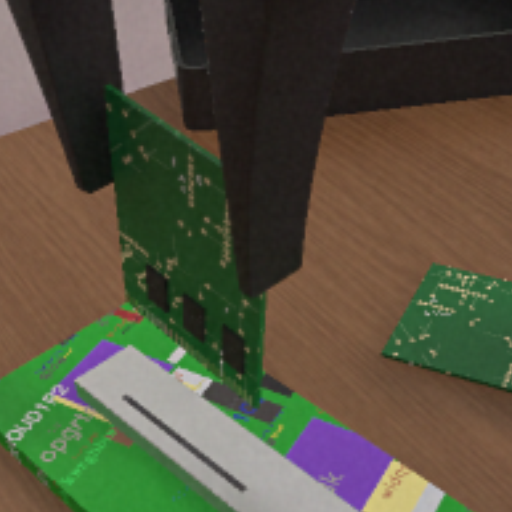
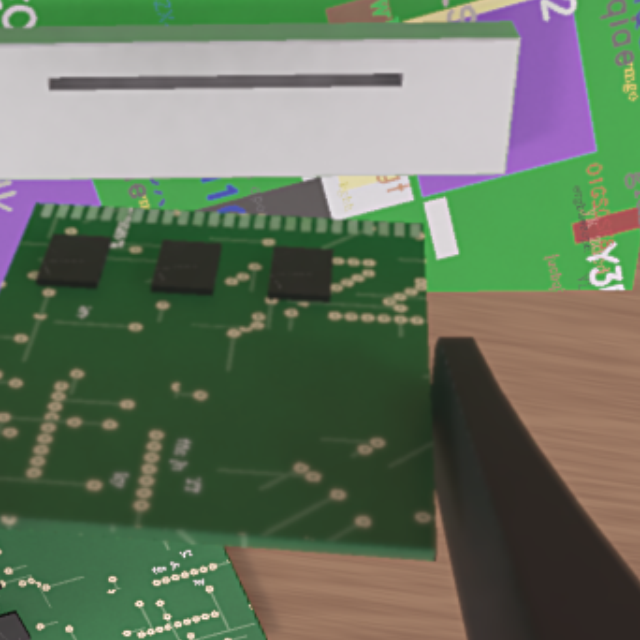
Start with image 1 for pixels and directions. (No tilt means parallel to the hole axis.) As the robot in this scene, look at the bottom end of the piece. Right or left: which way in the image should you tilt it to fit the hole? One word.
right
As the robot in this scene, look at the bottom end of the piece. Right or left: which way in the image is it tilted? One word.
left
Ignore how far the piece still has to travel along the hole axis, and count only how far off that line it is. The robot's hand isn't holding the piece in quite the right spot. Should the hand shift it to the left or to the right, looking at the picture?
It should shift it to the left.
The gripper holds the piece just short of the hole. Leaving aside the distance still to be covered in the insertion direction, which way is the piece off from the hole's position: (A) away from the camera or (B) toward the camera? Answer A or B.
A
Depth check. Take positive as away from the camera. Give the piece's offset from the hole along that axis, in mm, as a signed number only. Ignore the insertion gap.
+4
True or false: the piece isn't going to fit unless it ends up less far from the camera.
True
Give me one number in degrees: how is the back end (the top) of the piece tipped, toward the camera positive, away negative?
+5°
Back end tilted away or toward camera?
toward
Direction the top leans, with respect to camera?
Toward the camera.
